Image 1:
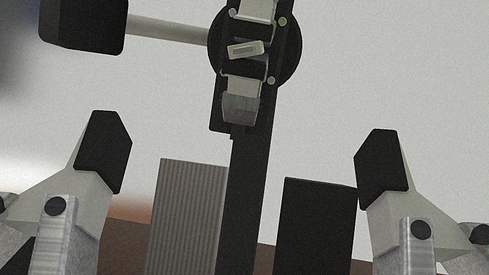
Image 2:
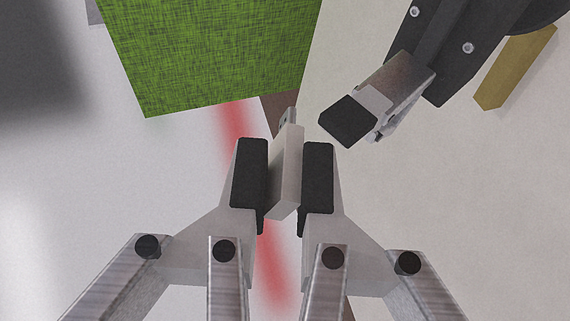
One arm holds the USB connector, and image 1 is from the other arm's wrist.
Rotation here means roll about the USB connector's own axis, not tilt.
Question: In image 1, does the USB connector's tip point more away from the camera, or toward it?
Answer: toward
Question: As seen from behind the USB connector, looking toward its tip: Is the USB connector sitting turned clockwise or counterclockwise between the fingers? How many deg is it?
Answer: clockwise, 19°
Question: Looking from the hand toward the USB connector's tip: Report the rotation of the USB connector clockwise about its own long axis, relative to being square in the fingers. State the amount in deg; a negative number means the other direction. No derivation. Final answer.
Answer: 19
